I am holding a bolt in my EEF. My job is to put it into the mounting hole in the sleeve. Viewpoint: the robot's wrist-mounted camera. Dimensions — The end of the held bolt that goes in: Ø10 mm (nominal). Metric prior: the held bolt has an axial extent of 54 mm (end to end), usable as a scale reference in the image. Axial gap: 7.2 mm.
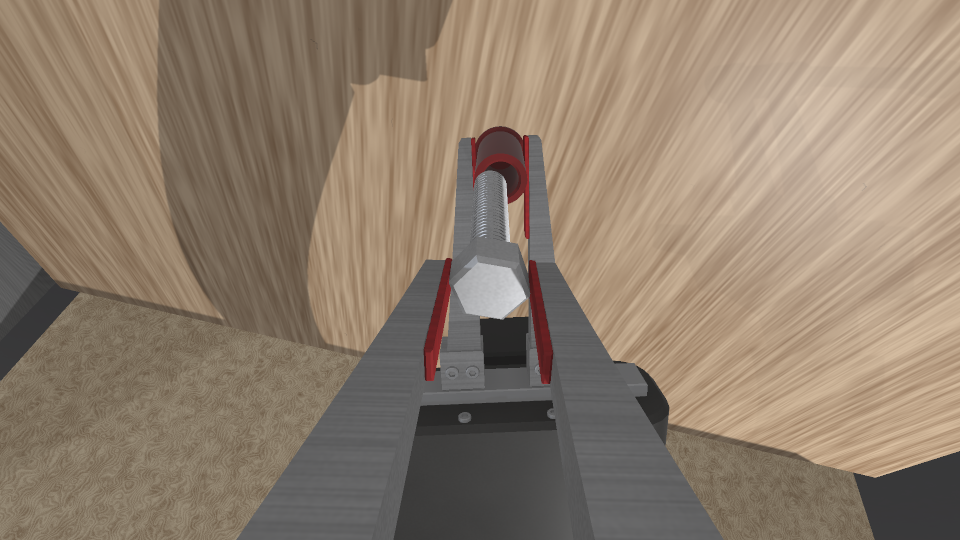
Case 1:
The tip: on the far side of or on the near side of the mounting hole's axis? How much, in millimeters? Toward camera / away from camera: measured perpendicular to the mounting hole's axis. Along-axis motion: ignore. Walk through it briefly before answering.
Tip at (490, 185), mounting hole at (500, 179)
Gap along the axis ≈ 7.2 mm
Pushed straight in, it lands at (490, 177)
Its miss has a component of 2.0 px to the near side
Scale that way ≈ 3.05 px/mm
Offset = 2.0 / 3.05 = 0.7 mm
Final answer: 0.7 mm to the near side

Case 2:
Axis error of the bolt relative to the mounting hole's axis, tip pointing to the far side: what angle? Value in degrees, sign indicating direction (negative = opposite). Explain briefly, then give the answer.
Tip at (490, 185)
50 mm back along its center line: (490, 281)
If it were straight, that would be at (487, 259)
The difference has a component of 23.6 px to the far side
At about 4.12 px/mm, that's 23.6 / 4.12 = 5.7 mm
Its rear end leans asin(5.7 / 50) = 7° that way, so its tip points to the near side
Final answer: -7
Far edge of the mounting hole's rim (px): (500, 197)
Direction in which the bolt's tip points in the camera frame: [0.01, -0.57, 0.82]
